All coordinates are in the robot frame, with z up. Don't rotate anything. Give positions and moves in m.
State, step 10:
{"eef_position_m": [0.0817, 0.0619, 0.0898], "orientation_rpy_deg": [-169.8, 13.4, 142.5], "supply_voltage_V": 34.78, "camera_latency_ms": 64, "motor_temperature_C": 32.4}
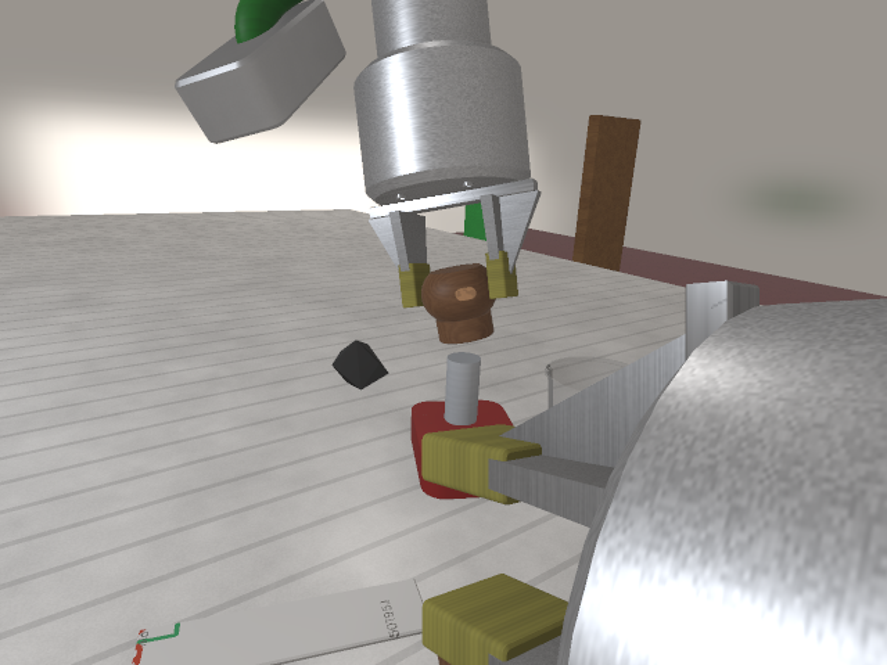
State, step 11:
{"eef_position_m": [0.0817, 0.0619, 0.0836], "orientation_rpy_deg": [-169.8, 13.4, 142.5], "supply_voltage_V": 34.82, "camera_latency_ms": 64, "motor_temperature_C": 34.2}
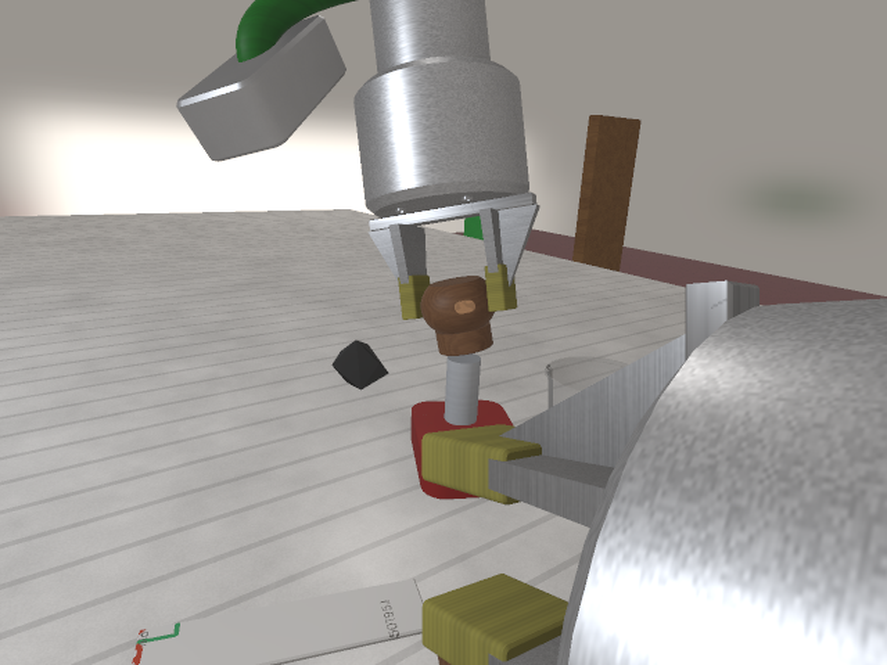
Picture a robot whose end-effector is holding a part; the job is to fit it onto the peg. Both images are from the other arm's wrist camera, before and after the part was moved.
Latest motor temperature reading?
34.2 C
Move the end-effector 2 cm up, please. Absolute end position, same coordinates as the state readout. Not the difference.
[0.0817, 0.0619, 0.1036]
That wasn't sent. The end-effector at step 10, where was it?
[0.0817, 0.0619, 0.0898]
